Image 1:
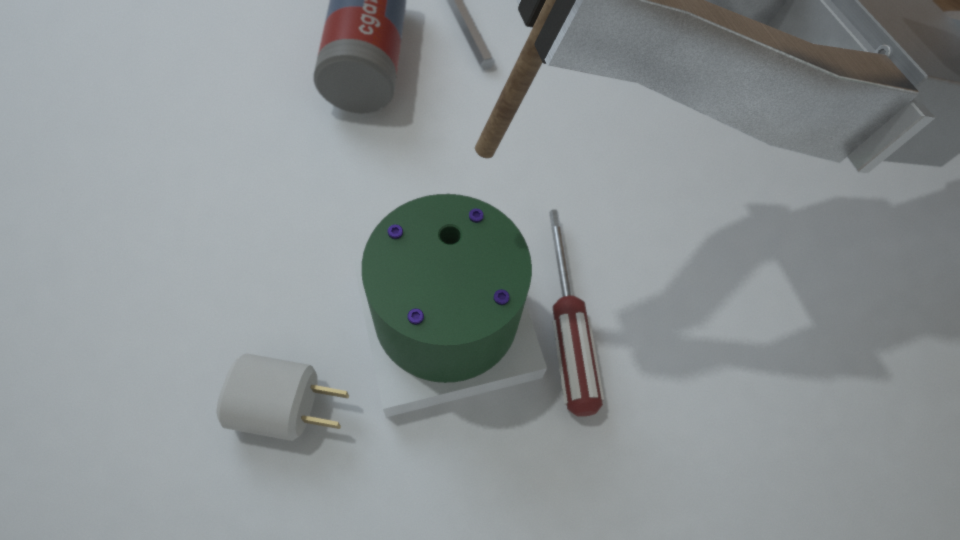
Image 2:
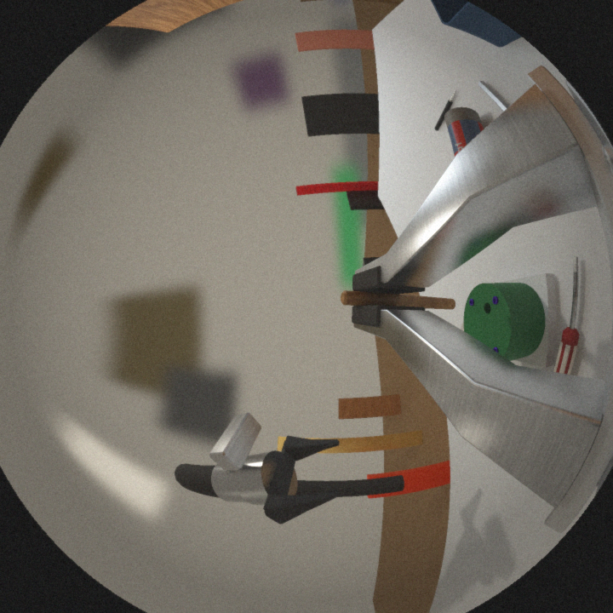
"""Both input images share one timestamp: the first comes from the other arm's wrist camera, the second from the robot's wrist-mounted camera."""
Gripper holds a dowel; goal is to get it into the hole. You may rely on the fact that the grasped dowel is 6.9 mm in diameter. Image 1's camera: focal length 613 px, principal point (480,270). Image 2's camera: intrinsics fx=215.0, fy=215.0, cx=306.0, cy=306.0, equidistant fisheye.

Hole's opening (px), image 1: (450,234)
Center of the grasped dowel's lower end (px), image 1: (483,152)
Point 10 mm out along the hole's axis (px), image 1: (450,220)
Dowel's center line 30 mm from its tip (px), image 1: (519,80)
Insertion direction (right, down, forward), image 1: [-0.05, 0.45, 0.89]
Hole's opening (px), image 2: (487,308)
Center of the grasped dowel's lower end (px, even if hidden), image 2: (452,304)
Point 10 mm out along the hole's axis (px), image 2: (477,309)
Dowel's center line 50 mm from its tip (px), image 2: (391,300)
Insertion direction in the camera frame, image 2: [0.99, -0.05, -0.13]
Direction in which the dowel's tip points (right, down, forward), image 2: [0.98, 0.03, 0.20]
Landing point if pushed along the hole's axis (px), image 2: (496,301)
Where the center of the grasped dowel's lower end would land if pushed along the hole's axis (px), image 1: (477,218)

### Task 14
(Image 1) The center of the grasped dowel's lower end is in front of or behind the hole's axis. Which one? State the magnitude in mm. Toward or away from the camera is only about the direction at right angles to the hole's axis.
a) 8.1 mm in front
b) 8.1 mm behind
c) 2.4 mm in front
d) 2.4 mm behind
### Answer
b

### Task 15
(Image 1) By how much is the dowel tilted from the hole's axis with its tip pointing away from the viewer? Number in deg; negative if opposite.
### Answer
-10

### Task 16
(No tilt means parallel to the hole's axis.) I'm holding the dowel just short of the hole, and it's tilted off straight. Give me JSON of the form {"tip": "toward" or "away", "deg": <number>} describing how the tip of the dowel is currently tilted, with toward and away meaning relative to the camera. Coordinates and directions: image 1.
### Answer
{"tip": "toward", "deg": 10}

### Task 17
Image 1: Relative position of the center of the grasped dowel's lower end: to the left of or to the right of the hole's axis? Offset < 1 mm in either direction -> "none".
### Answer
Right

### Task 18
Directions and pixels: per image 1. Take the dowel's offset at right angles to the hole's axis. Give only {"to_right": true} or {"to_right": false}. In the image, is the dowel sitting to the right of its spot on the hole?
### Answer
{"to_right": true}
